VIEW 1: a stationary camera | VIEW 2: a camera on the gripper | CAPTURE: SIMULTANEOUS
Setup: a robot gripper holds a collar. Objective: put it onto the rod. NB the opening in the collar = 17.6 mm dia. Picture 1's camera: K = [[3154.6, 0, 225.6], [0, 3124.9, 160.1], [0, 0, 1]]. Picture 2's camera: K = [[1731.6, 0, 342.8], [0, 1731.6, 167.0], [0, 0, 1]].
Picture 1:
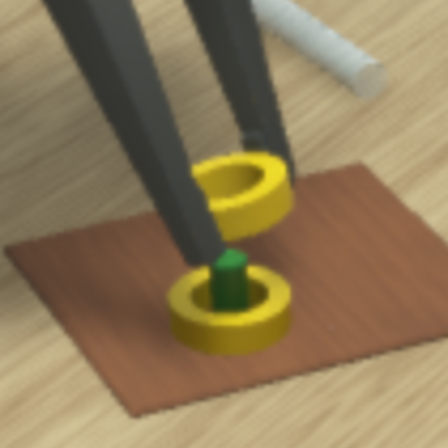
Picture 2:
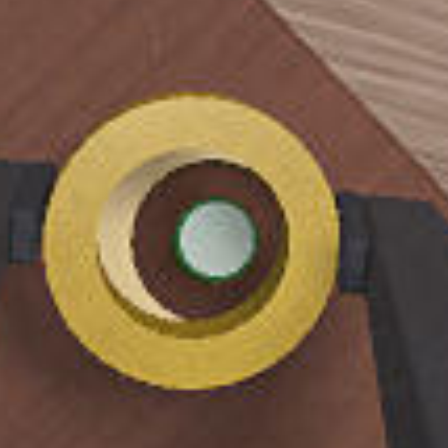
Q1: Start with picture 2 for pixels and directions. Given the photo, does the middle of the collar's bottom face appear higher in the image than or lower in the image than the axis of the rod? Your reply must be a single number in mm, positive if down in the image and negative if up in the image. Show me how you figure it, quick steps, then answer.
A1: Leading end at [189, 230], rod at [217, 239]
Gap along the axis ≈ 9.7 mm
Pushed straight on, it lands at [186, 234]
Its miss has a component of 4.9 px up in the image
Scale that way ≈ 9.89 px/mm
Offset = 4.9 / 9.89 = 0.5 mm
Answer: -0.5
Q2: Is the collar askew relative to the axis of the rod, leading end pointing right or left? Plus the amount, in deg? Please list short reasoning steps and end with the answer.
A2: Leading end at [189, 230]
10 mm back along its center line: [194, 248]
If it were straight, that would be at [192, 227]
The difference has a component of 2.2 px right
At about 11.17 px/mm, that's 2.2 / 11.17 = 0.2 mm
Its rear end leans asin(0.2 / 10) = 1° that way, so its leading end points left
Answer: left, 1°
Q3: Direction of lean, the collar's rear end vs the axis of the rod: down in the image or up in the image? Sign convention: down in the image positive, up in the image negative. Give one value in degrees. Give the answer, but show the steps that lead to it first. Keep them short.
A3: Leading end at [189, 230]
10 mm back along its center line: [194, 248]
If it were straight, that would be at [192, 227]
The difference has a component of 20.9 px down in the image
At about 11.14 px/mm, that's 20.9 / 11.14 = 1.9 mm
Its rear end leans asin(1.9 / 10) = 11° that way, so its leading end points up in the image
Answer: 11
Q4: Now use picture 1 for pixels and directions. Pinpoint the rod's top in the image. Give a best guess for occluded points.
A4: [228, 258]
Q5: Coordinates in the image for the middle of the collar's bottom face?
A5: [233, 213]
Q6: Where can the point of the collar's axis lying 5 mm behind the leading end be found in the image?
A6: [228, 193]
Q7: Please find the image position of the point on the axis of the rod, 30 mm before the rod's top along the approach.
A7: [222, 137]
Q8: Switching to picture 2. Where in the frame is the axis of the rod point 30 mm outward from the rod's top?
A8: [232, 228]
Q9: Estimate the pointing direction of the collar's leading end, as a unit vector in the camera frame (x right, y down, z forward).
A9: [-0.13, -0.12, 0.98]
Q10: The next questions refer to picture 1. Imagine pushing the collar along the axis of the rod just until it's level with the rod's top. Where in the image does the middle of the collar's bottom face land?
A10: [235, 252]
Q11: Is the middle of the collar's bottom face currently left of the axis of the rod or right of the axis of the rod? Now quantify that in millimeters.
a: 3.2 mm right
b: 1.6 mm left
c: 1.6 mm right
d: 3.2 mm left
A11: c
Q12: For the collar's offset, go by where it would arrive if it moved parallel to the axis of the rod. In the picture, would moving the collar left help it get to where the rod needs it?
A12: Yes
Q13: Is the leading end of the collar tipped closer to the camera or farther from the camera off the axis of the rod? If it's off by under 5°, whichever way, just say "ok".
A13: ok
